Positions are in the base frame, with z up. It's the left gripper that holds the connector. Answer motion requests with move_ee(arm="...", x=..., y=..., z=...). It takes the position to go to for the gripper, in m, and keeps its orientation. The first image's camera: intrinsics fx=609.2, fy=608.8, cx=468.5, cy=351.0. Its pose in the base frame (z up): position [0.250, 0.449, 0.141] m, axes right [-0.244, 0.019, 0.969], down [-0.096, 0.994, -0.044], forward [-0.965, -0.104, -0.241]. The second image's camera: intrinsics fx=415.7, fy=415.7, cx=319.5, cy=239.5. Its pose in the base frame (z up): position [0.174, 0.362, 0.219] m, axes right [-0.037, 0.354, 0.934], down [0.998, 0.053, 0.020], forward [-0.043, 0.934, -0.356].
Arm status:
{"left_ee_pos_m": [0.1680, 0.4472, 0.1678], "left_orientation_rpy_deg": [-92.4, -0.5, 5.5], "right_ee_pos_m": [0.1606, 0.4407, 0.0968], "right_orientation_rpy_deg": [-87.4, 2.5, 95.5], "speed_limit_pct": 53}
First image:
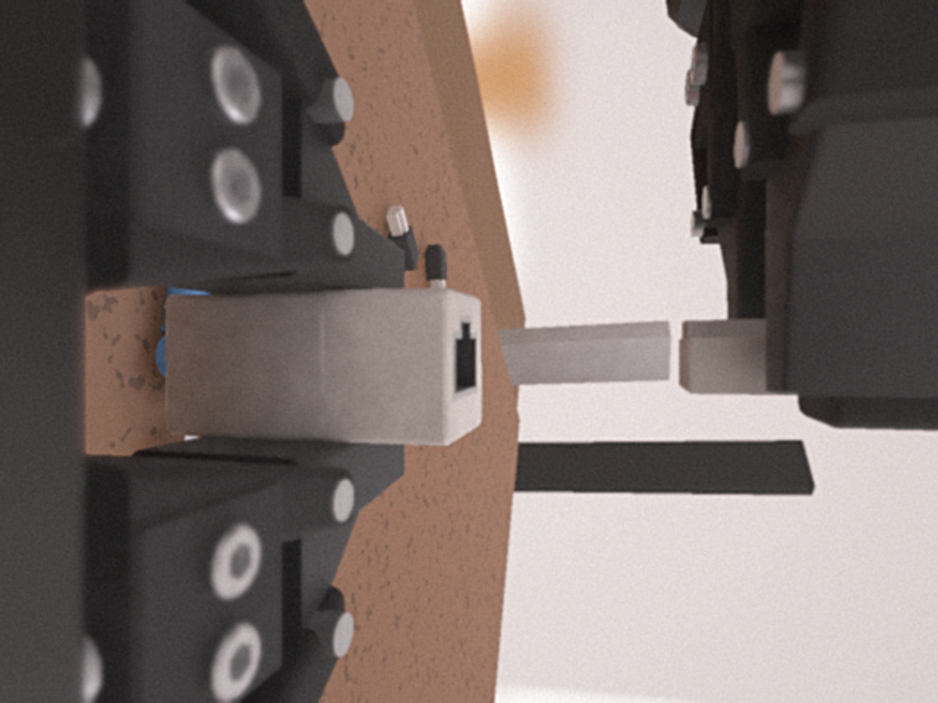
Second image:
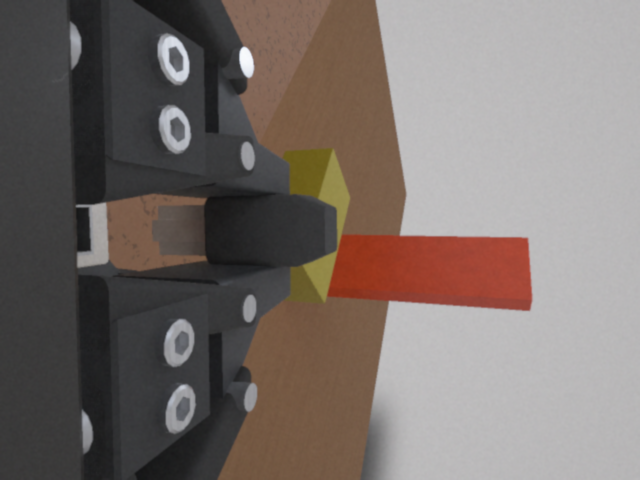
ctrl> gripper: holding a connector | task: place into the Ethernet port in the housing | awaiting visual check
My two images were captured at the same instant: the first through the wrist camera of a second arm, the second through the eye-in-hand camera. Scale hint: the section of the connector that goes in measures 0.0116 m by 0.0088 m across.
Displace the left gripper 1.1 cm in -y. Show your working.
Now at [0.1680, 0.4472, 0.1678]
Move by [0.0000, -0.0110, 0.0000]
x: 0.1680 + 0.0000 = 0.1680
y: 0.4472 - 0.0110 = 0.4362
z: 0.1678 + 0.0000 = 0.1678
=> move_ee(arm="left", x=0.1680, y=0.4362, z=0.1678)
